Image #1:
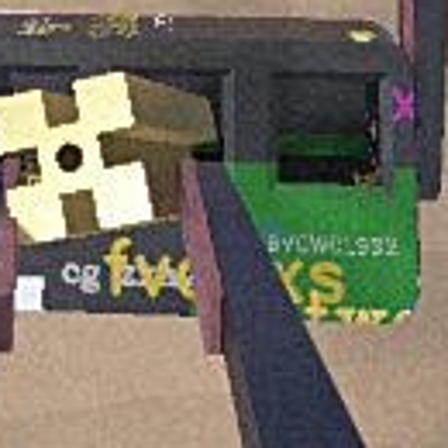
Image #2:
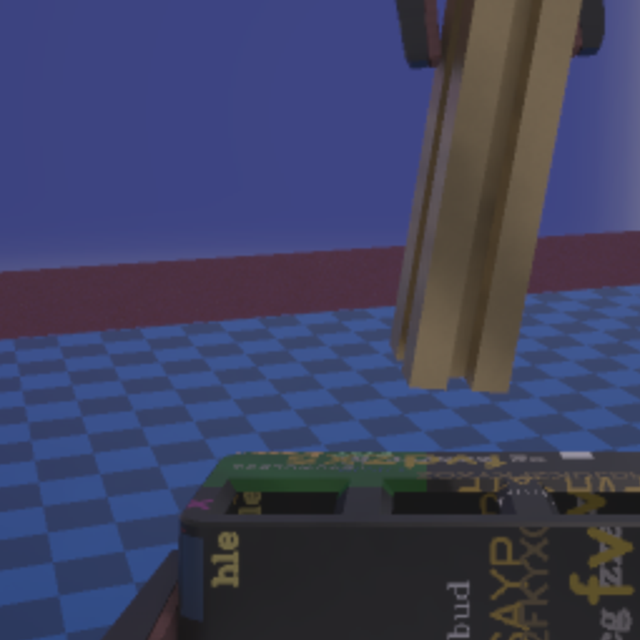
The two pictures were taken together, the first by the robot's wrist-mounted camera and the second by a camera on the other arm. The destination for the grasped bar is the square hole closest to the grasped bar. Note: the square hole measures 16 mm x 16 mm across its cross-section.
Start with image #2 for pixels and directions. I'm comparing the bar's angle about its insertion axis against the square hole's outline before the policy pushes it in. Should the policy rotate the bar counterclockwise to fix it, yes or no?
No.

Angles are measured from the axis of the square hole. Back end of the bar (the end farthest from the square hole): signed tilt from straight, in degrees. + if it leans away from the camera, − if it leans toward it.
-14°

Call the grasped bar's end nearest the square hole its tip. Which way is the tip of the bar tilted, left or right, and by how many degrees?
Left, 10 degrees

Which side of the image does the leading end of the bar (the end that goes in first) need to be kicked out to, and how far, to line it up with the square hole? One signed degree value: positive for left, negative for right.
-10°

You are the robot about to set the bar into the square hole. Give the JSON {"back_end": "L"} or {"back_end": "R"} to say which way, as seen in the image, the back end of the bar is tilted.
{"back_end": "R"}

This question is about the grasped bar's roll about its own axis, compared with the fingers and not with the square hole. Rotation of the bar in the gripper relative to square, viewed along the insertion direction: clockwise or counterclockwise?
Counterclockwise

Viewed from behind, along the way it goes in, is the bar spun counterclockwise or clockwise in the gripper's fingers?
counterclockwise

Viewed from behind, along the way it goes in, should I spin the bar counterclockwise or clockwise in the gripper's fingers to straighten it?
clockwise
